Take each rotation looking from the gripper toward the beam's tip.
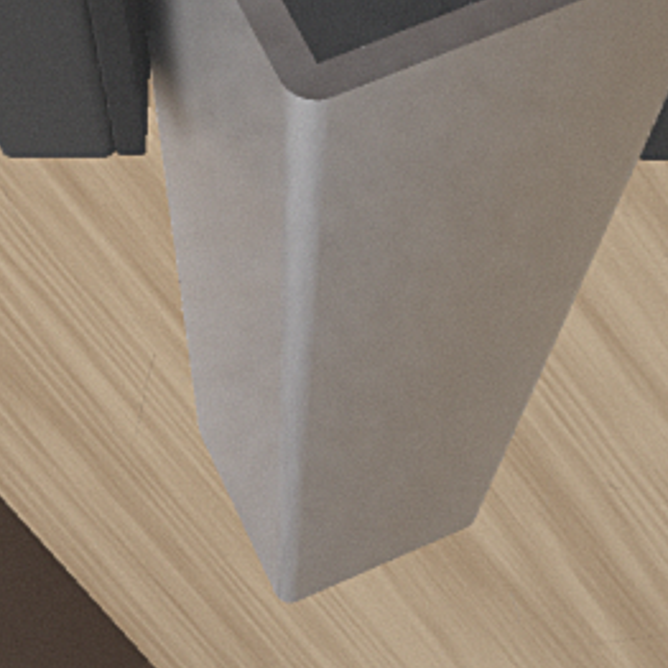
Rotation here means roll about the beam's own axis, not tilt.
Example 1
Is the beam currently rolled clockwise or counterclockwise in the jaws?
counterclockwise

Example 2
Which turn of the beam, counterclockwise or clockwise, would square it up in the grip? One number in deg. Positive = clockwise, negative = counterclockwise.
24.9
